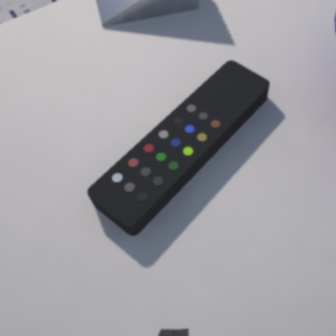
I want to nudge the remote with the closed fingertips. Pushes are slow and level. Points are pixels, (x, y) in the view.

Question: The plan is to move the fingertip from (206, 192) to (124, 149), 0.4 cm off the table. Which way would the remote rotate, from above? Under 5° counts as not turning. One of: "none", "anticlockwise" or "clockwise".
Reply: clockwise
